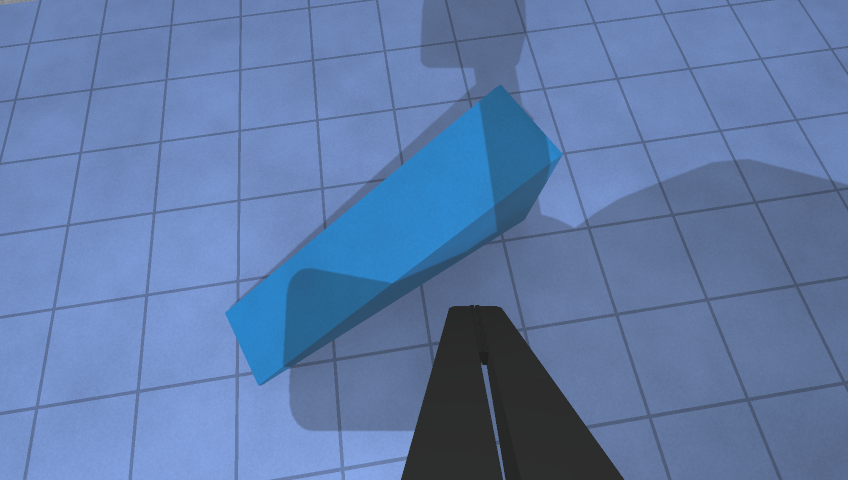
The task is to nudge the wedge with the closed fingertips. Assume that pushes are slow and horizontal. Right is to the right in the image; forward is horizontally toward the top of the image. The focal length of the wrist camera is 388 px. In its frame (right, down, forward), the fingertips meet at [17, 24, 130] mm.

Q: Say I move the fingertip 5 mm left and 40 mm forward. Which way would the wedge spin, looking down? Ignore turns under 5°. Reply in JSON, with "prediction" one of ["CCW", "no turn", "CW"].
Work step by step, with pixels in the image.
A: The push goes from [474, 311] to [456, 204].
In the image, it goes mostly up.
The center of mass is at [417, 227].
The push's line passes right of the center of mass.
Pushing up, right of the center of mass, turns it counterclockwise.
Answer: {"prediction": "CCW"}

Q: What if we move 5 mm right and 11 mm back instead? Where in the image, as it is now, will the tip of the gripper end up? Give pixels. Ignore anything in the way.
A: [492, 345]

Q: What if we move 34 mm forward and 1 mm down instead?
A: [469, 218]

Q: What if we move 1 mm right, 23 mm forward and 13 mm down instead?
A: [471, 257]

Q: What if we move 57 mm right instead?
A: [647, 311]

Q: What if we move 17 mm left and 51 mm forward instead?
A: [424, 176]
